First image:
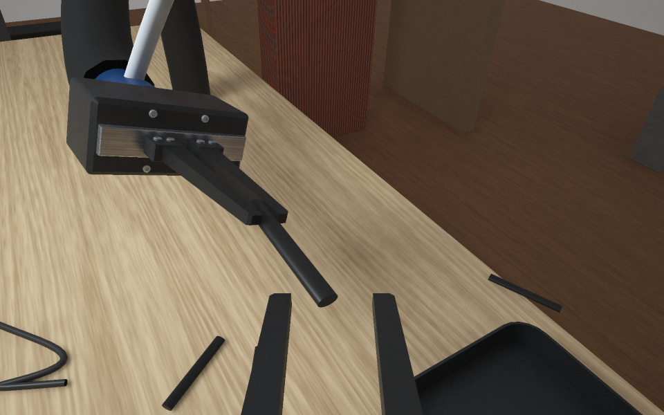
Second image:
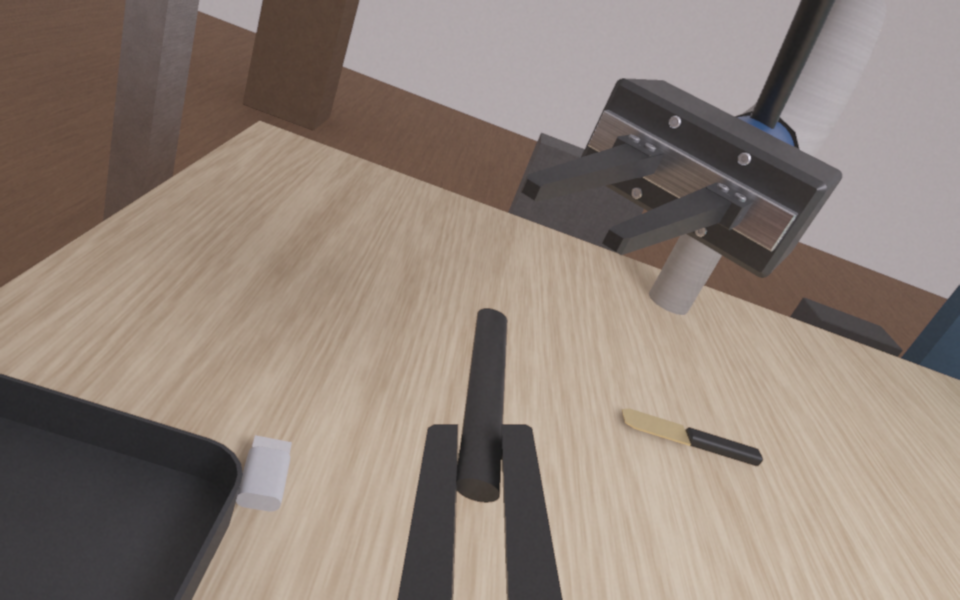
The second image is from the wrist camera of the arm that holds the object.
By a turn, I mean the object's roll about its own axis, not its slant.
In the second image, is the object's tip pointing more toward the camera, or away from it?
away
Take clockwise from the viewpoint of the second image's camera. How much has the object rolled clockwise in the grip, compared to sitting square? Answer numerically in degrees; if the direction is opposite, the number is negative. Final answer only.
+20
